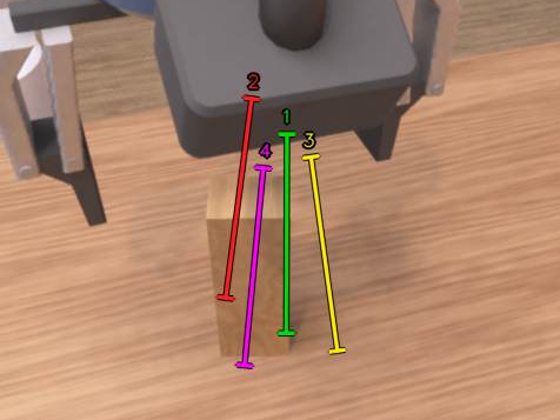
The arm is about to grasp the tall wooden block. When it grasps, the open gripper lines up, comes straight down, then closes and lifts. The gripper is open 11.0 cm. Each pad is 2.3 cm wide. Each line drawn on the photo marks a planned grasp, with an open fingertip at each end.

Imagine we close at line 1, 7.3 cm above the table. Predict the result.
It's held firmly, and lifts cleanly.
